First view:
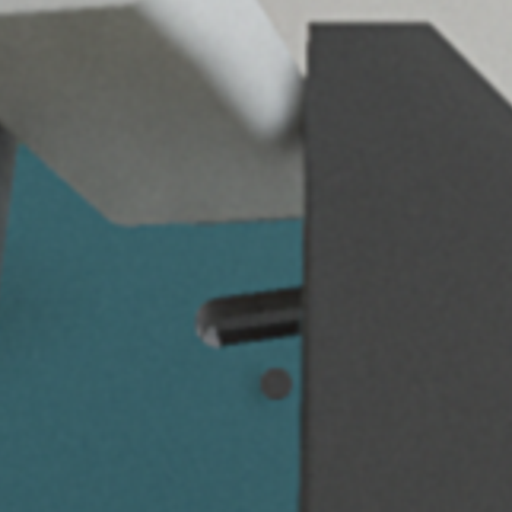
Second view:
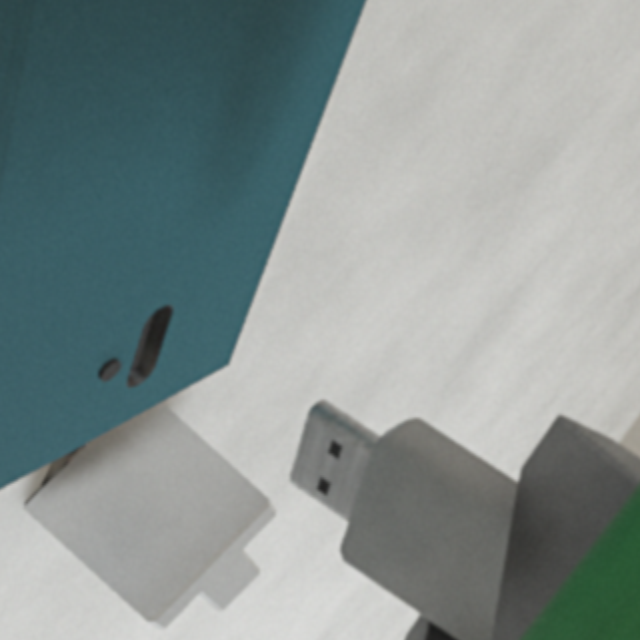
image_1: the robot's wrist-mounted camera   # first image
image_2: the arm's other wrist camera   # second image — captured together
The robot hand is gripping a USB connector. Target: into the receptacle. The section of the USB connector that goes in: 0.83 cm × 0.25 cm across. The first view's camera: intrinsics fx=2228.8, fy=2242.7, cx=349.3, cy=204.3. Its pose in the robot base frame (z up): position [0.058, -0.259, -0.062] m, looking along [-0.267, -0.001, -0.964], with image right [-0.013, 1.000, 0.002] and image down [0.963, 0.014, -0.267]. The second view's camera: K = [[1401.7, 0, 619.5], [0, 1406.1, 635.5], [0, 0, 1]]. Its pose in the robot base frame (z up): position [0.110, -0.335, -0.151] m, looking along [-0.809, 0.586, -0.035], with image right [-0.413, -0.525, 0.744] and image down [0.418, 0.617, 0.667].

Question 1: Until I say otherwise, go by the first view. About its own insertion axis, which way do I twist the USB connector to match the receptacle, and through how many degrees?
Counterclockwise, through 7.9 degrees.
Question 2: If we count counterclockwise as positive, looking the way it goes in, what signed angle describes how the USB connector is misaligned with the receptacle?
-7.9°
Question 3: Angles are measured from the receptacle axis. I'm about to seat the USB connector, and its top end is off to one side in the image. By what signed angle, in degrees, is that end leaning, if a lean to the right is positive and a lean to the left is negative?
-10.6°
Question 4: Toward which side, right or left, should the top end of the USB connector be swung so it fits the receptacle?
right
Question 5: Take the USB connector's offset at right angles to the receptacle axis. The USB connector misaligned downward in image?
No
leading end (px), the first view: (248, 202)
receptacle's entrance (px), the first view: (266, 315)
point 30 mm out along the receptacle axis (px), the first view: (246, 181)
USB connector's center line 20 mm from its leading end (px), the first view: (155, 95)
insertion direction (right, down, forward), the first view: [0.00, 0.27, 0.96]
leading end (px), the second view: (305, 440)
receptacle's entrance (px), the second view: (149, 347)
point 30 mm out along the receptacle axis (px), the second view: (432, 602)
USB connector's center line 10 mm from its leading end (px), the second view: (406, 507)
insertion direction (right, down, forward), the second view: [-0.74, -0.67, 0.03]
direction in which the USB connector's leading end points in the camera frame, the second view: [-0.83, -0.55, 0.15]
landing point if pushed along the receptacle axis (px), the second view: (182, 329)
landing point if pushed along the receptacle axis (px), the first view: (257, 260)
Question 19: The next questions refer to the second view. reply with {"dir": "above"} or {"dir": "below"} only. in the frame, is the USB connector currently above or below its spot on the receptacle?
{"dir": "above"}
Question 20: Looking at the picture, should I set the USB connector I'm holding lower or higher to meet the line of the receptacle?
lower
